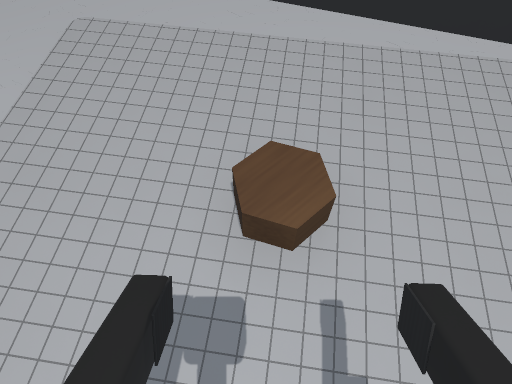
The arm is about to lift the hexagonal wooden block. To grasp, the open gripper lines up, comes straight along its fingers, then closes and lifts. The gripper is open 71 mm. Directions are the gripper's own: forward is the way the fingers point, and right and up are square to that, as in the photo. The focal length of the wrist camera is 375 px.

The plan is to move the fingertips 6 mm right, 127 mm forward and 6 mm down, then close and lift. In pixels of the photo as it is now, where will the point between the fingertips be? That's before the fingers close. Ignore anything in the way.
(282, 196)

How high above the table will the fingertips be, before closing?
17 mm

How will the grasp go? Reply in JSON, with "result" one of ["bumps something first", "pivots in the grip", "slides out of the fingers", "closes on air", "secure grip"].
{"result": "secure grip"}
